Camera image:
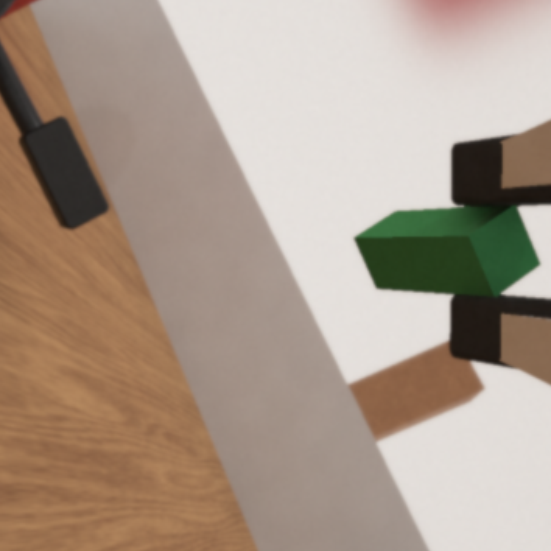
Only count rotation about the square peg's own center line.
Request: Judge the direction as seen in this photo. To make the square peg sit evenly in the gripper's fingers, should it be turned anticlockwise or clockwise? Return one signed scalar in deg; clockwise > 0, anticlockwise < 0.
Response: +29
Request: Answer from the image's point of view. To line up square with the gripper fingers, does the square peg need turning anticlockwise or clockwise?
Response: Clockwise
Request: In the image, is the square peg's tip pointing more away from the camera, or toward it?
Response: Away
